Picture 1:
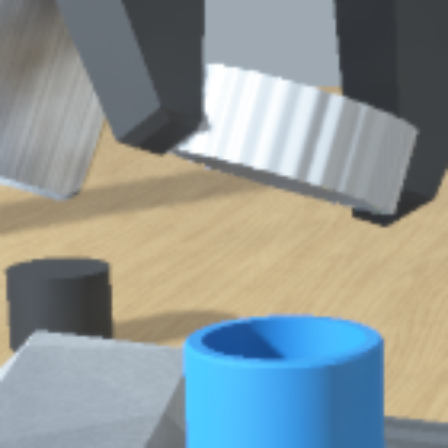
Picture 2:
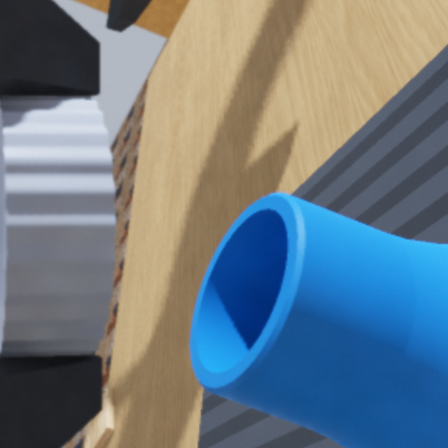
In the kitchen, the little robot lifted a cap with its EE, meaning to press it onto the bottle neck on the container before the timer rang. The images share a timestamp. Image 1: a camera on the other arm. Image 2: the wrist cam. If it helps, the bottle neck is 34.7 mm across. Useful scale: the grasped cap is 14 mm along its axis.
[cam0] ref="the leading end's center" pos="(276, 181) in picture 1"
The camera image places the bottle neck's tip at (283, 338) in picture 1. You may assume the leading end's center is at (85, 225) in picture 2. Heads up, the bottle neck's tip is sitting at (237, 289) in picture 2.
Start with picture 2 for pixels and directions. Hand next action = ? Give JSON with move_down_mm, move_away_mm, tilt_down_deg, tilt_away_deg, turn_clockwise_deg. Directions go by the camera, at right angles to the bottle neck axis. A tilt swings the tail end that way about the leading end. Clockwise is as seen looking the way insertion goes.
{"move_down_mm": 0.9, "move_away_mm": -0.2, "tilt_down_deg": -21, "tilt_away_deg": 3, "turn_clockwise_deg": 0}
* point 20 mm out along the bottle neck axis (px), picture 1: (281, 224)
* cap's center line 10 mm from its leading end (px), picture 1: (292, 124)
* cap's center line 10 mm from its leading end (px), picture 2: (24, 225)
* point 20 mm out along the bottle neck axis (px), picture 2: (126, 246)
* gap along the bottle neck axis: 27.5 mm
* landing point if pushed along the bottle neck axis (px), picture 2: (239, 284)
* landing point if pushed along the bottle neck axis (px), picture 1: (279, 339)
